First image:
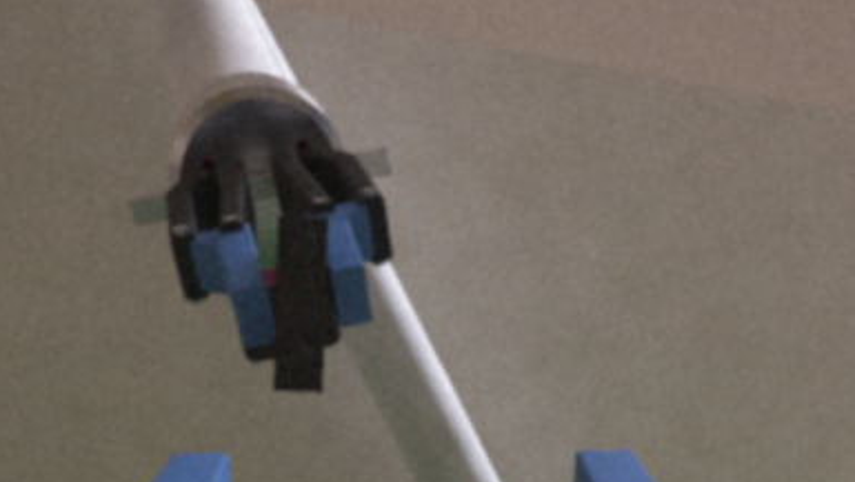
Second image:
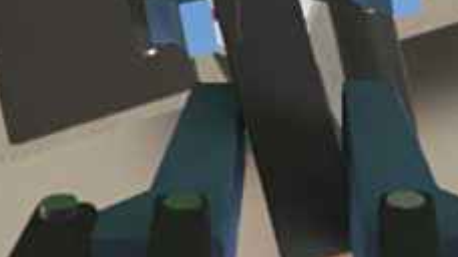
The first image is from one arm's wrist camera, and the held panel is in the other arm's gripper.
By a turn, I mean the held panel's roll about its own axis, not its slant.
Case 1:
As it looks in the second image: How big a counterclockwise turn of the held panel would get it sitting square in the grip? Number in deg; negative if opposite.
-14

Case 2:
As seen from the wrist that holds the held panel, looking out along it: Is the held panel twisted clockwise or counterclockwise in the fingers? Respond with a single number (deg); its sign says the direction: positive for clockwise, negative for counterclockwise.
-14

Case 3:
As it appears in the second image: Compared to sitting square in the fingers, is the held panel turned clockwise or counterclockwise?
counterclockwise

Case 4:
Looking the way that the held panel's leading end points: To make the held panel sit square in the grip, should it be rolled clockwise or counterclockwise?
clockwise
